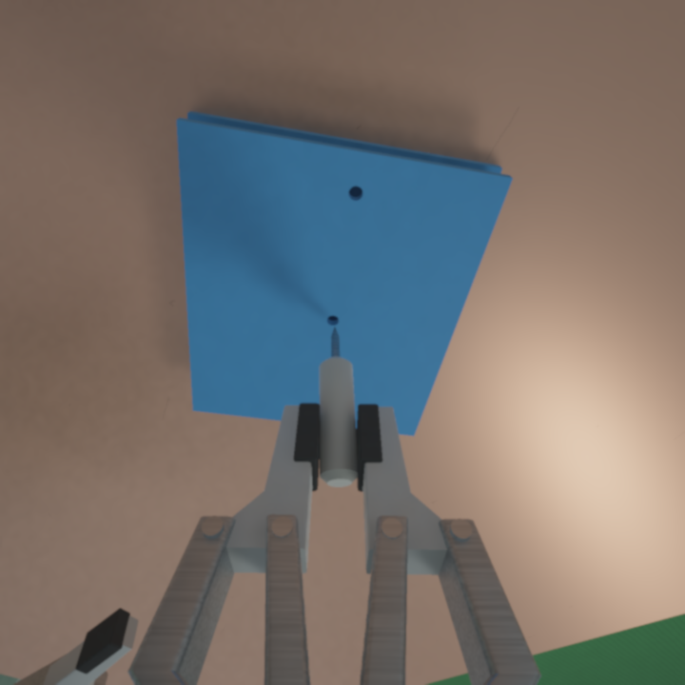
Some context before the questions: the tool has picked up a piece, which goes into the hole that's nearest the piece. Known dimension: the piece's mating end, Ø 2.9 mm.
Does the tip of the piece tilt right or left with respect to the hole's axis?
left

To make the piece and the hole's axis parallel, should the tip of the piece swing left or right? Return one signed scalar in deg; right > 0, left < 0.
3

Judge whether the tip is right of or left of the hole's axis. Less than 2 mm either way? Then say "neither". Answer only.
neither

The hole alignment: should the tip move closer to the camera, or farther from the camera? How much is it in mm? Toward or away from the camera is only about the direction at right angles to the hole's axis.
closer, 1.5 mm

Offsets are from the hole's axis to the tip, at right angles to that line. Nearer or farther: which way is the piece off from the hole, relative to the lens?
Farther

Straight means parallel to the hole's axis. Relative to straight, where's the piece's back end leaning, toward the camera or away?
It's leaning away from the camera.

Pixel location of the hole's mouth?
(332,320)

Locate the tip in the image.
(334,327)

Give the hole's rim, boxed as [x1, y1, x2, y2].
[326, 315, 338, 325]

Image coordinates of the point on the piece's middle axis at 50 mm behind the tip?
(339,470)

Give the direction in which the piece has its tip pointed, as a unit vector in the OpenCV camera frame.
[-0.03, -0.81, 0.59]

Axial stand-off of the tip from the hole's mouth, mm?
1.8 mm

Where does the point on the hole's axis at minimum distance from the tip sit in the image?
(332,323)

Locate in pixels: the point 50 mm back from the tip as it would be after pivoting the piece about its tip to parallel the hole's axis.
(331,440)

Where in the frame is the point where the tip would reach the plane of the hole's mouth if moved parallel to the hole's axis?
(334,324)

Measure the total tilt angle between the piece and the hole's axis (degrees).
18°
